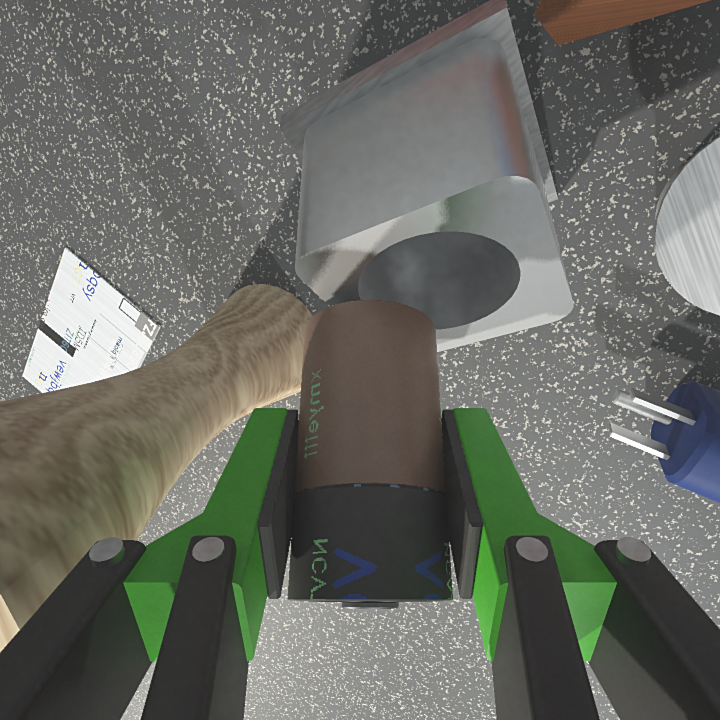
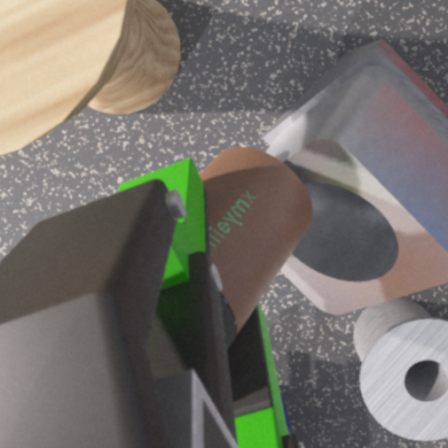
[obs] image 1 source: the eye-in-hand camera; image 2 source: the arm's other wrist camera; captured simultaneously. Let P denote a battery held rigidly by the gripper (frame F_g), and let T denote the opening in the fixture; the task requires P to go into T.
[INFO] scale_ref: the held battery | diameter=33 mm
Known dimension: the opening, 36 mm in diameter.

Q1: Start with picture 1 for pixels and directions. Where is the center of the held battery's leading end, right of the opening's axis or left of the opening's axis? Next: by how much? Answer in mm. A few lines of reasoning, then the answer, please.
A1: Tip at (370, 333), opening at (437, 287)
Gap along the axis ≈ 1.5 mm
Pushed straight in, it lands at (370, 328)
Its miss has a component of 69.6 px left
Scale that way ≈ 4.18 px/mm
Offset = 69.6 / 4.18 = 16.7 mm
Answer: left, 16.7 mm
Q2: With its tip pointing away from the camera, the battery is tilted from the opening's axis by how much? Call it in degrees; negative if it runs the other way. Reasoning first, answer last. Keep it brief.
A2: Tip at (370, 333)
50 mm back along its center line: (370, 543)
If it were straight, that would be at (373, 541)
The difference has a component of 2.0 px farther from the camera
At about 0.81 px/mm, that's 2.0 / 0.81 = 2.5 mm
Its back end leans asin(2.5 / 50) = 3° that way, so its tip points closer to the camera
Answer: -3
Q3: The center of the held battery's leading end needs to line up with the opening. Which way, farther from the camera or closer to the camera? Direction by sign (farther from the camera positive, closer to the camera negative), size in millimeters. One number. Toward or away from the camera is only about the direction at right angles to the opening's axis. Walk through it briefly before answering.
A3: Picture 1: tip at (370, 333), opening at (437, 287)
Picture 2: tip at (259, 194), opening at (331, 234)
Let g be the gap along the axis, d the offset away from picture 1's camera, and s the offset to the right in picture 1
s ≈ -16.6 mm
In picture 1 it looks 9.5 mm out along the axis: 0.81 g + 0.59 d + 0.05 s = 9.5
In picture 2 it looks -22.7 mm across the axis (right is positive): -0.76 d + 0.65 s = -22.7
Solving: g = 1.3 mm, d = 15.7 mm
Answer: -15.7
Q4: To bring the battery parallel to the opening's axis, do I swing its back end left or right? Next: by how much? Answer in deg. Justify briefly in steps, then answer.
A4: Tip at (370, 333)
50 mm back along its center line: (370, 543)
If it were straight, that would be at (373, 541)
The difference has a component of 4.3 px left
At about 4.79 px/mm, that's 4.3 / 4.79 = 0.9 mm
Its back end leans asin(0.9 / 50) = 1° that way, so its tip points right
Answer: right, 1 degree
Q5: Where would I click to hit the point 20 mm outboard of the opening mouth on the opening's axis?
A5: (445, 366)
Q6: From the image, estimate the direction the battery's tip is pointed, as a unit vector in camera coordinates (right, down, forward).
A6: [0.00, -0.91, 0.42]
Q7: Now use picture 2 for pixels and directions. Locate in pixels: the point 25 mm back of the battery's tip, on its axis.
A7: (212, 252)
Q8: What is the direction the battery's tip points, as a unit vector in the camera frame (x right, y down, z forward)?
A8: [0.55, -0.56, 0.62]
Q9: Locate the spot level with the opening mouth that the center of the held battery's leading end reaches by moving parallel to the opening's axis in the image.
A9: (261, 191)
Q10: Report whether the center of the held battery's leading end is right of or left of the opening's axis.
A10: left
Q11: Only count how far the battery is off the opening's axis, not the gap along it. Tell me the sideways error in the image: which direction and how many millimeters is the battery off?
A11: Left, 22.8 mm
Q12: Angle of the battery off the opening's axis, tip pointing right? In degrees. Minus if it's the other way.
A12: +3
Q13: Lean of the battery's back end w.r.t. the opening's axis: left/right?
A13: left
